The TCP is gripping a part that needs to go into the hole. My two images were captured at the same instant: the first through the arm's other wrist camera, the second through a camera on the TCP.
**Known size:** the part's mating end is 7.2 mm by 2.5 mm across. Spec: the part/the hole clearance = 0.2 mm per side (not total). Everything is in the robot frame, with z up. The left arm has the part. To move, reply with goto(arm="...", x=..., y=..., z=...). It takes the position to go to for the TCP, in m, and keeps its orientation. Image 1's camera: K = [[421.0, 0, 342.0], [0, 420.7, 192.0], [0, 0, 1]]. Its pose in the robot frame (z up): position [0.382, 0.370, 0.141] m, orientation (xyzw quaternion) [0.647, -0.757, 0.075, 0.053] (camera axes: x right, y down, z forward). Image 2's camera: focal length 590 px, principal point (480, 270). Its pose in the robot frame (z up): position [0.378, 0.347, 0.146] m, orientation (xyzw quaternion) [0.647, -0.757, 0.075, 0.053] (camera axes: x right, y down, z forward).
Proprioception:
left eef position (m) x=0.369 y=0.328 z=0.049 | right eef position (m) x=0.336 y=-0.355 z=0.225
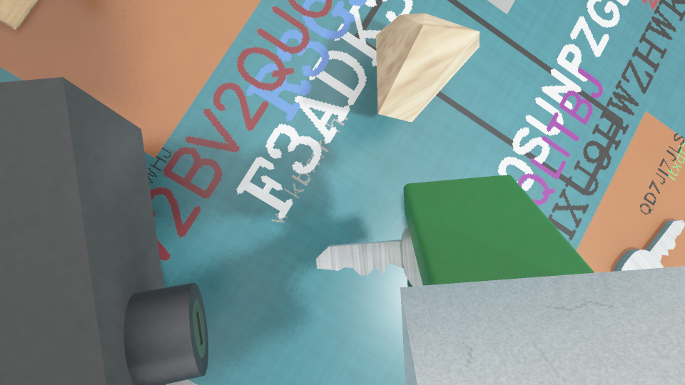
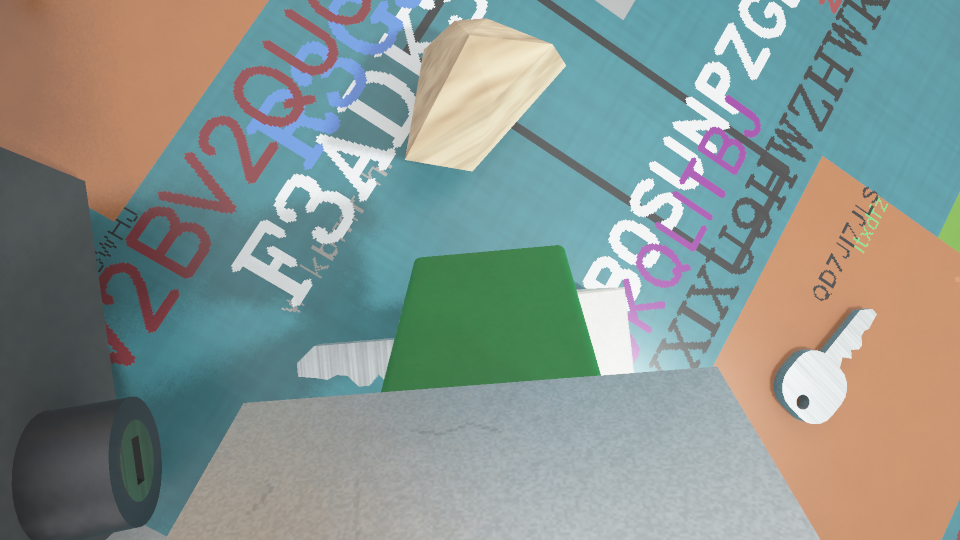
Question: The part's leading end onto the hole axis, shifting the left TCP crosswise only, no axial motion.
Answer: goto(arm="left", x=0.358, y=0.328, z=0.042)
